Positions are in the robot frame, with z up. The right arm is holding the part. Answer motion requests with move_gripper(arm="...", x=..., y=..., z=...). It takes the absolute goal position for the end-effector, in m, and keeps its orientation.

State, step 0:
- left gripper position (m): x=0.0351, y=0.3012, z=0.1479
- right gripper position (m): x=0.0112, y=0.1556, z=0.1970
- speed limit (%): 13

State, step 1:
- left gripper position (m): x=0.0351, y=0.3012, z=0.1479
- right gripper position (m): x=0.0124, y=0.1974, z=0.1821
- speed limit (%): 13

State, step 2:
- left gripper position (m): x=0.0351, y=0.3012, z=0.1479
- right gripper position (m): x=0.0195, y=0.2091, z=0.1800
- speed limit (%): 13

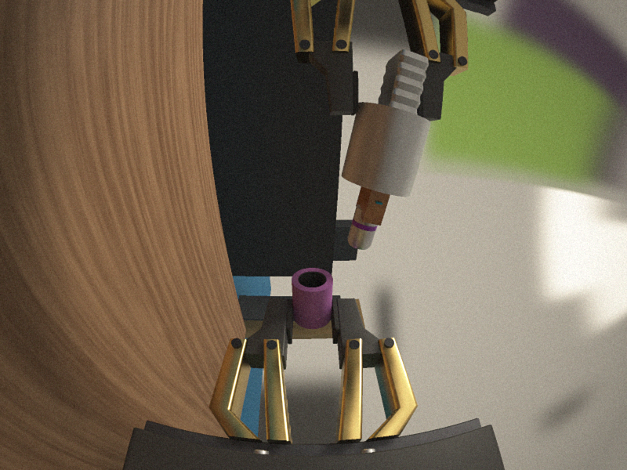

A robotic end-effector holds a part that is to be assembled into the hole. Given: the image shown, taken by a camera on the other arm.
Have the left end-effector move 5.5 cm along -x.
move_gripper(arm="left", x=-0.0199, y=0.3012, z=0.1479)
